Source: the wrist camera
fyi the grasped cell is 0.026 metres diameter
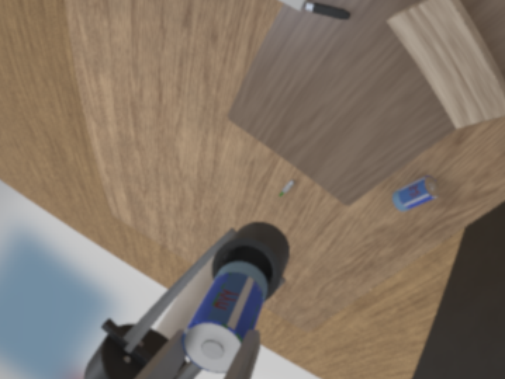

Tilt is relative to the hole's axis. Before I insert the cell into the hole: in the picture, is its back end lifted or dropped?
Dropped
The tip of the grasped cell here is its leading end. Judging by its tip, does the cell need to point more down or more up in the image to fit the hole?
down
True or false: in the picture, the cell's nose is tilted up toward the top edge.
True
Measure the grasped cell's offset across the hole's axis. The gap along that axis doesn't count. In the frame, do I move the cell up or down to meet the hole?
up
